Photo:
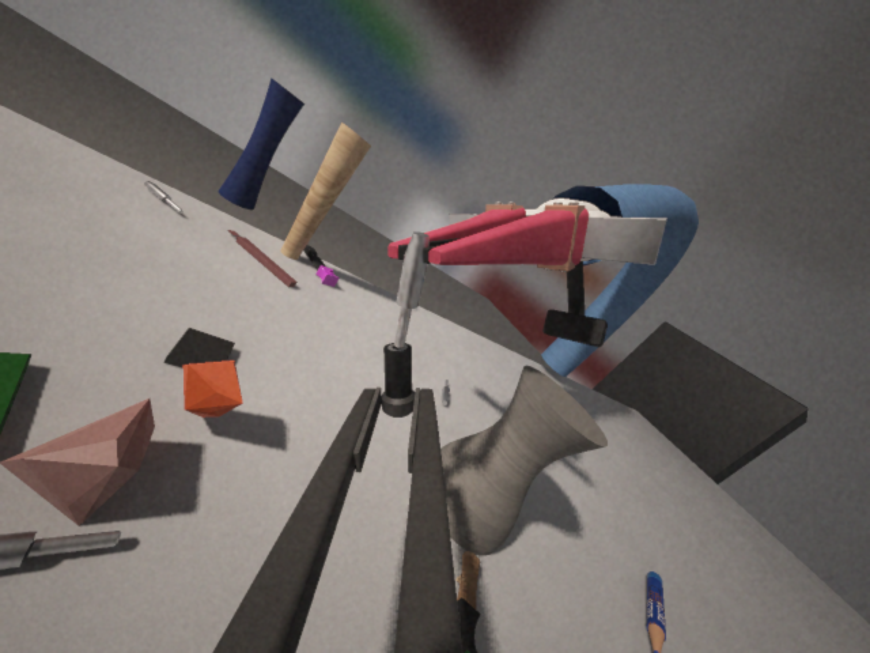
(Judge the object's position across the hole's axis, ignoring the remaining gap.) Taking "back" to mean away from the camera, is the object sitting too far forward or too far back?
too far forward
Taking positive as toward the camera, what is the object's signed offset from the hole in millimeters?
+2.7 mm
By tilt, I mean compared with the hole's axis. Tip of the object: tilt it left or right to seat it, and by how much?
Right by 10°
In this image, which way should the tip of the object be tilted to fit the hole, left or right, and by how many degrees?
Right, 10 degrees
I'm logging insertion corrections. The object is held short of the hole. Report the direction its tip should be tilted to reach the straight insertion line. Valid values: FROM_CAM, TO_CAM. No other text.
TO_CAM
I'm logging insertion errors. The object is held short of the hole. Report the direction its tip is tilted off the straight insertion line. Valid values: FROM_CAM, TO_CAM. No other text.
FROM_CAM
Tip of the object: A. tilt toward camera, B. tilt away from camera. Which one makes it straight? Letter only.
A
